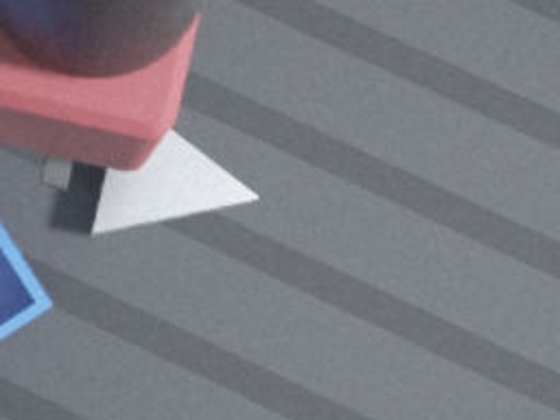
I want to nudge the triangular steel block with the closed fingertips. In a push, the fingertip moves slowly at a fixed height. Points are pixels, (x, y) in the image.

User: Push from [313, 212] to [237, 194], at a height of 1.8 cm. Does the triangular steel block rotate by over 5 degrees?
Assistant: No.
